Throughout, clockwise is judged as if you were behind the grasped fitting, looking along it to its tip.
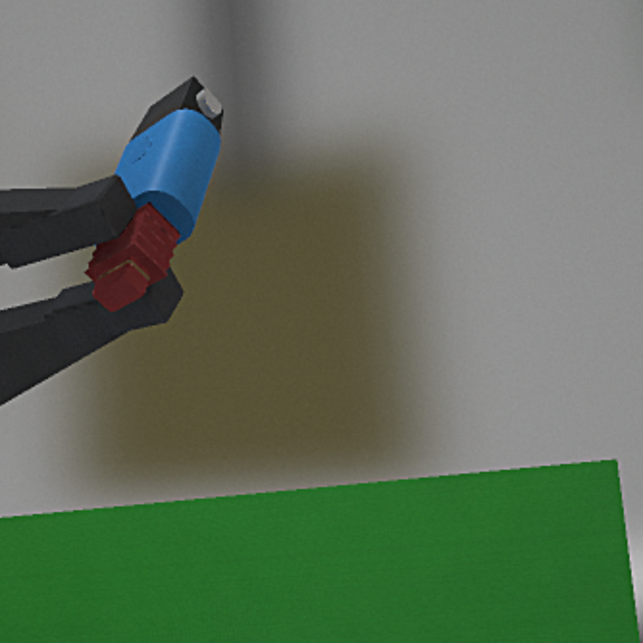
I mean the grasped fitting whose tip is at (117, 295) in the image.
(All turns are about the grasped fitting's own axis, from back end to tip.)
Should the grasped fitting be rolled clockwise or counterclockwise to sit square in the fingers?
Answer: Counterclockwise

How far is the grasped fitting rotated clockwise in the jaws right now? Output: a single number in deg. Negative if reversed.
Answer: +12
